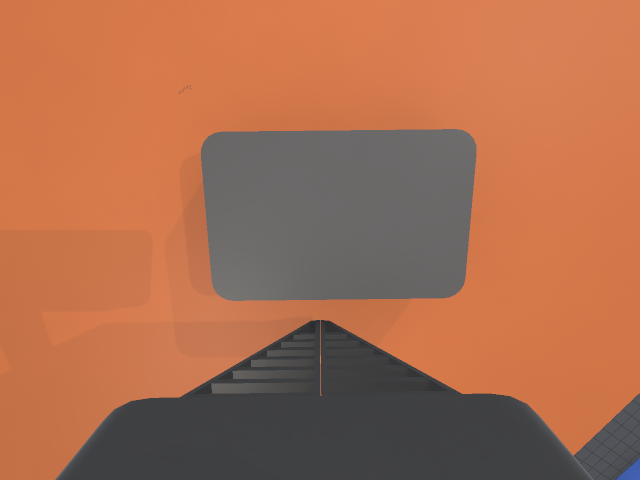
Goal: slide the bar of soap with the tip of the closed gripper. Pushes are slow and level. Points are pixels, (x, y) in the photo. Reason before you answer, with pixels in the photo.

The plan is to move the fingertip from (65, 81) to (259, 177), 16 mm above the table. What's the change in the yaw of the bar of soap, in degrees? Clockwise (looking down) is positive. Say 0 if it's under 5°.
Center of mass: (336, 213)
The line of the push goes through the center of mass.
That leaves almost no lever to turn it.
Answer: 0
